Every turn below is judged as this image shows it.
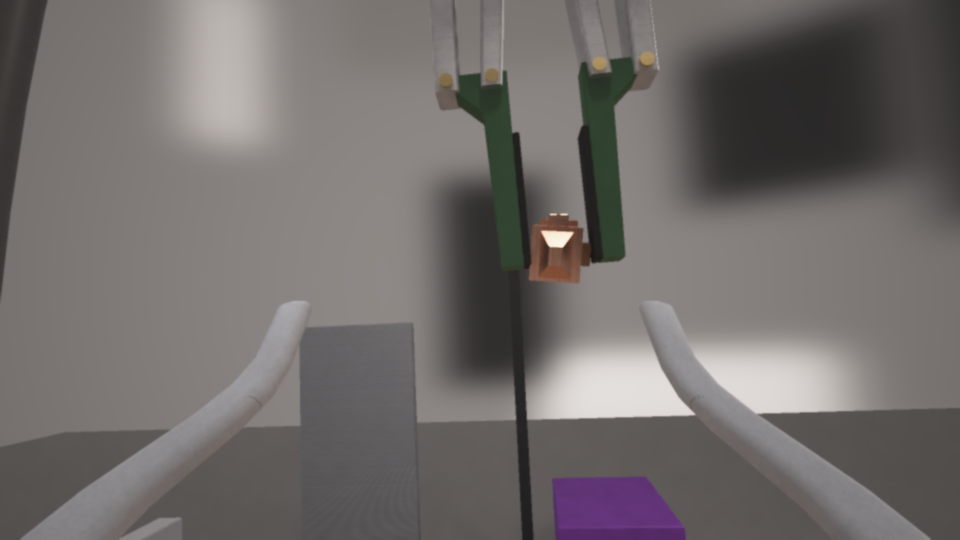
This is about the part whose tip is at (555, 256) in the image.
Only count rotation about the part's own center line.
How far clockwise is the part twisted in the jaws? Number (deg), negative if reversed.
+8
